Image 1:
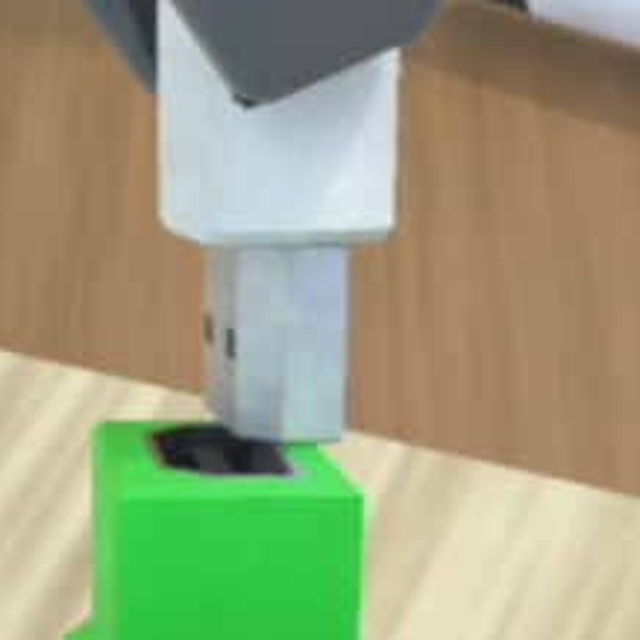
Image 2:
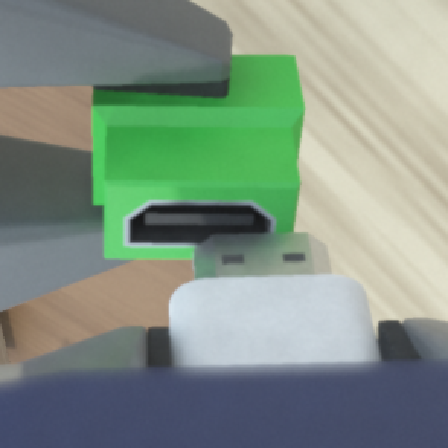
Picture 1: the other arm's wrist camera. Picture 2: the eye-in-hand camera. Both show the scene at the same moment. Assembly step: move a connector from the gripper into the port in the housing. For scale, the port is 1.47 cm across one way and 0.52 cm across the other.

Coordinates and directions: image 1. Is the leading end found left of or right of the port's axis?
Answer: right
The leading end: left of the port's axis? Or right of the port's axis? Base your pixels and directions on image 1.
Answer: right
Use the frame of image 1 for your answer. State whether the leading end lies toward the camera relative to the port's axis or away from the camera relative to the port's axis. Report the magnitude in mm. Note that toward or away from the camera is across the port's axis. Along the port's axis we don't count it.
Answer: away, 6.7 mm
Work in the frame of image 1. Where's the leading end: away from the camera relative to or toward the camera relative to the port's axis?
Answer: away
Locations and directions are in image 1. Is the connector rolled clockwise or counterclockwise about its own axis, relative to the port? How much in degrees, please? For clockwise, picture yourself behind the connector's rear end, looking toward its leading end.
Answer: counterclockwise, 3°
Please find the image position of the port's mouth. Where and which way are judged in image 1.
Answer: (214, 449)
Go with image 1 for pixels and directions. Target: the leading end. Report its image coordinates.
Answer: (265, 423)
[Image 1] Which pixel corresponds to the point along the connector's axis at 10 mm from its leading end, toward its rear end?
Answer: (268, 210)
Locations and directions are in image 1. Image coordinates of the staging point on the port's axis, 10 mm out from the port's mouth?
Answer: (219, 222)
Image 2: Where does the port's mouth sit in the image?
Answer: (200, 224)
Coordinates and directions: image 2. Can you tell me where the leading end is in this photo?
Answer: (259, 249)
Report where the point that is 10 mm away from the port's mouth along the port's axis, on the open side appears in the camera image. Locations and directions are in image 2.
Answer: (204, 289)
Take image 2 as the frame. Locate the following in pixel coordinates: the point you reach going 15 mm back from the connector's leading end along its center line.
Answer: (272, 349)
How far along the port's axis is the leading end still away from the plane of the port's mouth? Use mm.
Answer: 0.2 mm
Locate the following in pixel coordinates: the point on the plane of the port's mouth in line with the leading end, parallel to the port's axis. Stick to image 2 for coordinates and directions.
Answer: (259, 247)
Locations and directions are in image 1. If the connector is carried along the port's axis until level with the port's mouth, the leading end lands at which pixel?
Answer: (265, 427)
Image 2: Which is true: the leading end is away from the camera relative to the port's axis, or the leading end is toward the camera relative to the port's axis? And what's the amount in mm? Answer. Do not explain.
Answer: away, 4.0 mm
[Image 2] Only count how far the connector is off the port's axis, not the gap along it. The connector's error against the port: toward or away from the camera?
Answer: Away
